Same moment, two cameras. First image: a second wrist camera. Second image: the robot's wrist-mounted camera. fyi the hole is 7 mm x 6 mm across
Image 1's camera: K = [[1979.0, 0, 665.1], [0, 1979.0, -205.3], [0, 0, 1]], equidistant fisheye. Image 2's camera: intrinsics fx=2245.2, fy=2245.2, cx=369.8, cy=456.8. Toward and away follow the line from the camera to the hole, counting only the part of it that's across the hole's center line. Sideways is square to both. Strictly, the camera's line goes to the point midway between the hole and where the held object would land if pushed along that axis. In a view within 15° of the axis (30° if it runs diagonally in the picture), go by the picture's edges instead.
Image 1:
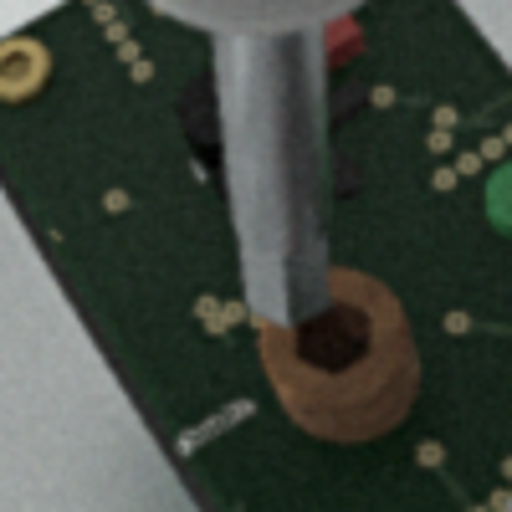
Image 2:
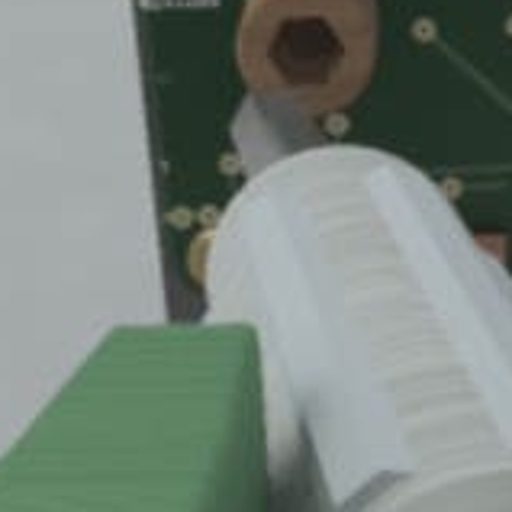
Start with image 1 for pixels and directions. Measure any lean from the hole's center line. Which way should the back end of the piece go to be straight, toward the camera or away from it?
Toward the camera, by 6°.
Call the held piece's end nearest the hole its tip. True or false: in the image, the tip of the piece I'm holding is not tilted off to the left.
False
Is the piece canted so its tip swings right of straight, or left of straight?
Left
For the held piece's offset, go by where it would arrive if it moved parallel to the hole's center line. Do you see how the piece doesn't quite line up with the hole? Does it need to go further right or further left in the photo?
It needs to go further right.
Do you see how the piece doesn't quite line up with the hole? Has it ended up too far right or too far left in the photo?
It's ended up too far left.
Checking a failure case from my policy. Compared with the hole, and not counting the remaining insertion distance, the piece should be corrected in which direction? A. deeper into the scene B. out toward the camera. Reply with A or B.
A
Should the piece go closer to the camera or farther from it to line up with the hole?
Farther
